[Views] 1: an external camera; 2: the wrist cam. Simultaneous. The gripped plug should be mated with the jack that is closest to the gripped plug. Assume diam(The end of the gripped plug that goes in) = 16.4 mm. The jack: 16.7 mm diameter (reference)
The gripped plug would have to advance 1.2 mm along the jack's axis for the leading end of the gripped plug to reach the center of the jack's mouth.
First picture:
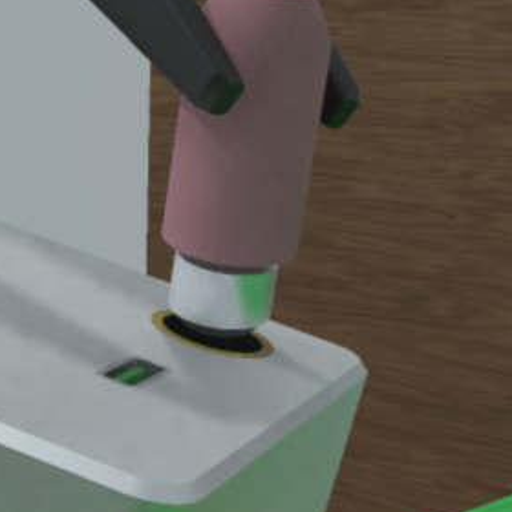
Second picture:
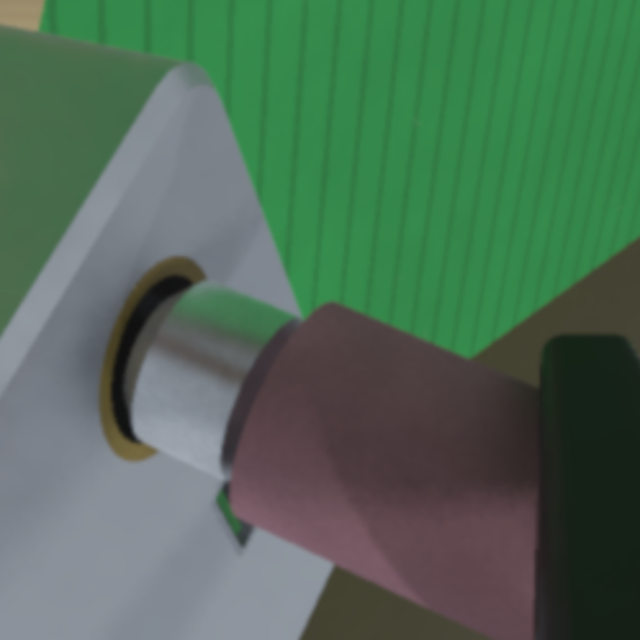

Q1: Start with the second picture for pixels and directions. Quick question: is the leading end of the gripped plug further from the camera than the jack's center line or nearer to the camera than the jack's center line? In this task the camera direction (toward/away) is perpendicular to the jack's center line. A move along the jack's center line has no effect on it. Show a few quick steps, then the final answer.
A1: The second picture: tip at (157, 351), jack at (159, 359)
The first picture: tip at (217, 322), jack at (212, 333)
Let g be the gap along the axis, d the offset away from the second picture's camera, and s the offset downward in the second picture
s ≈ -0.7 mm
In the second picture it looks -0.4 mm out along the axis: 0.88 g + 0.47 d = -0.4
In the first picture it looks 1.9 mm out along the axis: 0.96 g - 0.27 d - 0.04 s = 1.9
Solving: g = 1.1 mm, d = -2.9 mm
Answer: Nearer
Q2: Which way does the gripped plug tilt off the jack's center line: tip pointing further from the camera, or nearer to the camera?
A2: Nearer
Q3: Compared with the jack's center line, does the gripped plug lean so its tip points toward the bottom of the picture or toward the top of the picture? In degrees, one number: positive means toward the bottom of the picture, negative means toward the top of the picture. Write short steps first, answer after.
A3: Tip at (157, 351)
30 mm back along its center line: (448, 482)
If it were straight, that would be at (456, 435)
The difference has a component of 47.4 px toward the bottom of the picture
At about 11.47 px/mm, that's 47.4 / 11.47 = 4.1 mm
Its back end leans asin(4.1 / 30) = 8° that way, so its tip points toward the top of the picture
Answer: -8
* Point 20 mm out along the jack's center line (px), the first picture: (247, 214)
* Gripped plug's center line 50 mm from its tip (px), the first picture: (264, 20)
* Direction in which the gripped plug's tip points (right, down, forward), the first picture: [-0.17, 0.94, 0.28]
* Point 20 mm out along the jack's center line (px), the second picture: (348, 413)
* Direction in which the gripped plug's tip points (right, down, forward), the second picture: [-0.89, -0.39, 0.25]
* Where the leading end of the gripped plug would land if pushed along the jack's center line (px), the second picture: (147, 348)
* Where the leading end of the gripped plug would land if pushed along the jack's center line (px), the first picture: (215, 328)
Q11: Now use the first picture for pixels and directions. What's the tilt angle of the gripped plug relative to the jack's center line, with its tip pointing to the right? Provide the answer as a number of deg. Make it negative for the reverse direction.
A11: 7
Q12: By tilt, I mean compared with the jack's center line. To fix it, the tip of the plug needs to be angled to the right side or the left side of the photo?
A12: It needs to be angled to the left side.
